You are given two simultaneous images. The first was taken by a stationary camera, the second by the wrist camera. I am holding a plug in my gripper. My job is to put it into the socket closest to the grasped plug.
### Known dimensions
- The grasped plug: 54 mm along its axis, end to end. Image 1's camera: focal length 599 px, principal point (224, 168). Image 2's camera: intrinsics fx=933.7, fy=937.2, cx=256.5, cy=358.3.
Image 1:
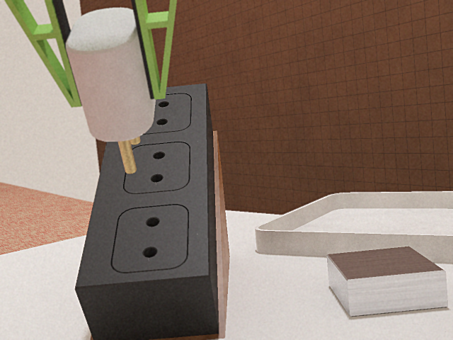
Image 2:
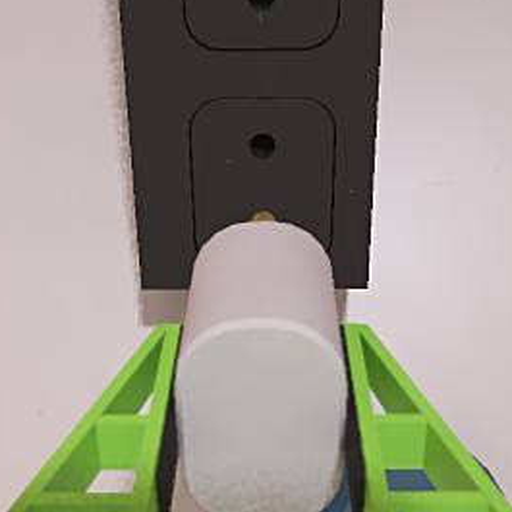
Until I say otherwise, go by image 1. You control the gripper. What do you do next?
It's lined up and straight, so push it straight in.
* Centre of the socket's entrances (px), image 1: (151, 236)
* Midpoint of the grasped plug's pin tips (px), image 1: (133, 156)
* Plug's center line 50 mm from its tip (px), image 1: (105, 39)
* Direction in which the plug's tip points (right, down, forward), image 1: [0.10, 0.79, 0.61]
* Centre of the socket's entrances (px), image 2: (262, 187)
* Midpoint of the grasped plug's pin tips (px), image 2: (263, 269)
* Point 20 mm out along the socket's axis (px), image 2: (262, 219)
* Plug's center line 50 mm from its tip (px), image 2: (261, 416)
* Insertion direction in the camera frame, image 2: [0.01, -0.50, 0.87]
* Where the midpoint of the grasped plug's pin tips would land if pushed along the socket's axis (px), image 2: (264, 189)
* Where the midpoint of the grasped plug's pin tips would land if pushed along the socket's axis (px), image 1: (152, 237)
